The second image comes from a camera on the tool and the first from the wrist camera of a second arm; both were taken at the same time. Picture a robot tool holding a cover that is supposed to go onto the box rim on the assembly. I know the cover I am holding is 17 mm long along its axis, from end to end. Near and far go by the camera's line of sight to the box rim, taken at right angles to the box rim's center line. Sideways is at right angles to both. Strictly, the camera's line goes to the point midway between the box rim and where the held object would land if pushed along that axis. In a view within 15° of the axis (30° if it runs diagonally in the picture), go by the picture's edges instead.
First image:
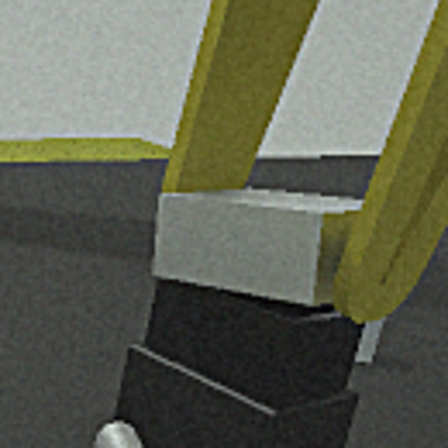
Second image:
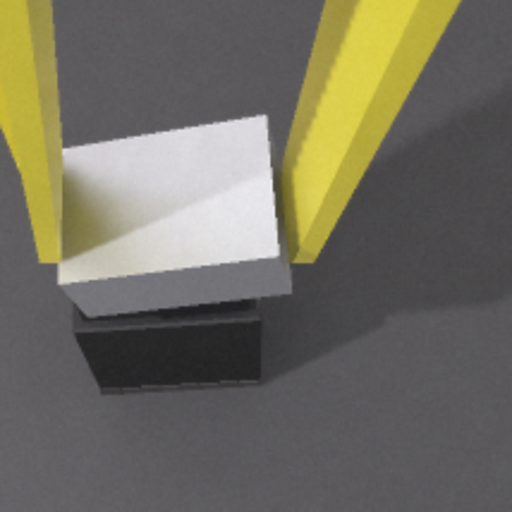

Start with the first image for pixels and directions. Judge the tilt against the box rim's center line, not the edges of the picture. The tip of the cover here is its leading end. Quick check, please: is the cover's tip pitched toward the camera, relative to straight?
Yes

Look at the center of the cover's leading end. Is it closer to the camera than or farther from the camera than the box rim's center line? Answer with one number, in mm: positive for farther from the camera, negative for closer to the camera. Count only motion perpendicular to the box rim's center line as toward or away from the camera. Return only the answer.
-7

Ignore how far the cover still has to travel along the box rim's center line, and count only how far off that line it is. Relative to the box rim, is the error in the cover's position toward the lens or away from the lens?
Toward the lens

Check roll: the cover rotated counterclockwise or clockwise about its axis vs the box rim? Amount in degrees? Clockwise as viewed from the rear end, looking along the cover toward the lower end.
1° clockwise

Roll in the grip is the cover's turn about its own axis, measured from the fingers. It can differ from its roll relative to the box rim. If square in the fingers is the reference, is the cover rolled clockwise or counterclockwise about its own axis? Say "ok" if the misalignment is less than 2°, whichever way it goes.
ok

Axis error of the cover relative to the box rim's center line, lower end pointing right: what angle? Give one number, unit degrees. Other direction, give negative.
8

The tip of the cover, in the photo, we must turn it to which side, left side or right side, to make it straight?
left

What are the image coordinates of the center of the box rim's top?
(261, 289)

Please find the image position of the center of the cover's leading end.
(273, 284)

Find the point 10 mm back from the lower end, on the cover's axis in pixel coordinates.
(278, 234)

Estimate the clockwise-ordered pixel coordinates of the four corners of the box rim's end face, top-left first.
(159, 269), (233, 260), (369, 311), (295, 323)

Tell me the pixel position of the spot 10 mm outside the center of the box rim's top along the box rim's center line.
(273, 242)

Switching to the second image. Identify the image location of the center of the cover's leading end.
(184, 239)

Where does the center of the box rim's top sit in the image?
(155, 227)

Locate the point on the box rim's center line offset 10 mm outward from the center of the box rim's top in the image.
(150, 203)

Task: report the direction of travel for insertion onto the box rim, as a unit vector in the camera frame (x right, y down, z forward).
[0.14, 0.46, 0.88]

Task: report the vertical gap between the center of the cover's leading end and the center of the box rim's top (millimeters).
3

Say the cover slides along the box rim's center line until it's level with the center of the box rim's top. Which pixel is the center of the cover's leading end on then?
(185, 246)

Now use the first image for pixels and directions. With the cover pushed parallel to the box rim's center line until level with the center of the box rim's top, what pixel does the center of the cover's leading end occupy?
(269, 300)

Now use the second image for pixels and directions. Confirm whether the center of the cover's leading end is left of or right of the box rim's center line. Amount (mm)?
5 mm right

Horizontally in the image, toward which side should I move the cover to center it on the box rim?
The left.
